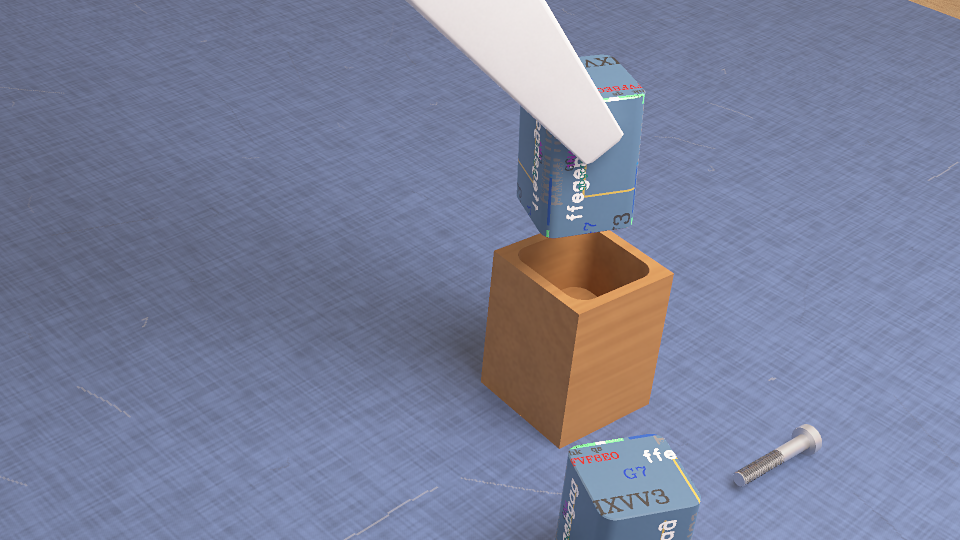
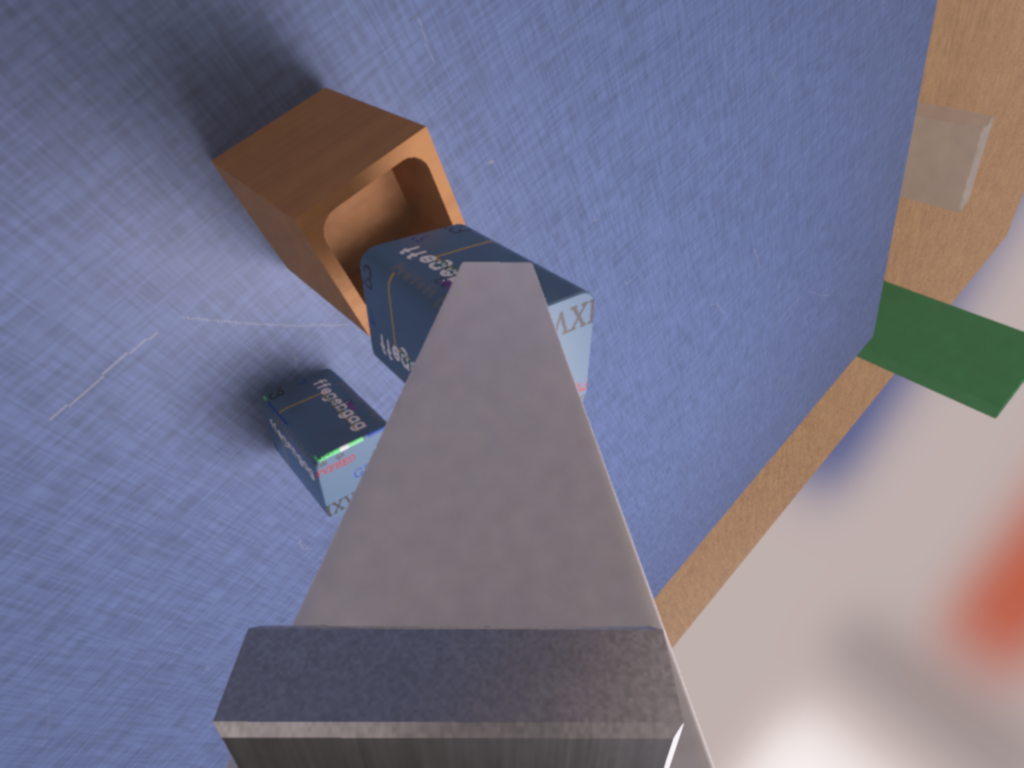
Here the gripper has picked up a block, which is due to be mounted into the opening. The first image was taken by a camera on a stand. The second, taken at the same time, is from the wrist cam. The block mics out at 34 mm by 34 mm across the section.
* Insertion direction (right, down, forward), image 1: [-0.08, 0.83, 0.56]

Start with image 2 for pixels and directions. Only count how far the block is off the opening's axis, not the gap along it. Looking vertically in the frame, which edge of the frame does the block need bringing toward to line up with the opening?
The top edge

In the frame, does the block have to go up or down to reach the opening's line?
It has to go up in the frame.
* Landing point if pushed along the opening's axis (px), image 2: (372, 259)
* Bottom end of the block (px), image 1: (573, 209)
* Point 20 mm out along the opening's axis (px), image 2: (433, 260)

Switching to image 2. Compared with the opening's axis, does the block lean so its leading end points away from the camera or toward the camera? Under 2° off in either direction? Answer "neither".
Away
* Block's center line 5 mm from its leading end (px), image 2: (431, 299)
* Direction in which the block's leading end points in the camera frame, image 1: [-0.02, 0.83, 0.55]
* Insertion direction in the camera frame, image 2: [-0.65, -0.47, 0.60]

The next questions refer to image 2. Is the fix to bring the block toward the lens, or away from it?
Away from the lens, 3.4 mm.

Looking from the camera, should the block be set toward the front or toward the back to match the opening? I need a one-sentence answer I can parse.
It should be set toward the back.
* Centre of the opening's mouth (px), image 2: (396, 237)

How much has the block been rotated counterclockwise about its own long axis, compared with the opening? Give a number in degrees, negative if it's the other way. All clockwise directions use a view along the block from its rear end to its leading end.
-22

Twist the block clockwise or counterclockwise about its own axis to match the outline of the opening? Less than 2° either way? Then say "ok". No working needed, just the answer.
Counterclockwise
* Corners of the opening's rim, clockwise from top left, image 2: (314, 223), (420, 147), (463, 249), (374, 319)
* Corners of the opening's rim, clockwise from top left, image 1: (510, 252), (586, 223), (657, 271), (579, 304)
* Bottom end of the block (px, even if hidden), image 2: (421, 292)
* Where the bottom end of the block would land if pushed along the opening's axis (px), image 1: (565, 271)
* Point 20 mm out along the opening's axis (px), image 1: (590, 216)
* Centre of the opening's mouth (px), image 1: (583, 262)
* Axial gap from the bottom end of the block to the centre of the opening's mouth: 26.7 mm

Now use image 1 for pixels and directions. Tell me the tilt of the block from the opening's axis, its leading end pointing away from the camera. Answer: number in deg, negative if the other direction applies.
0
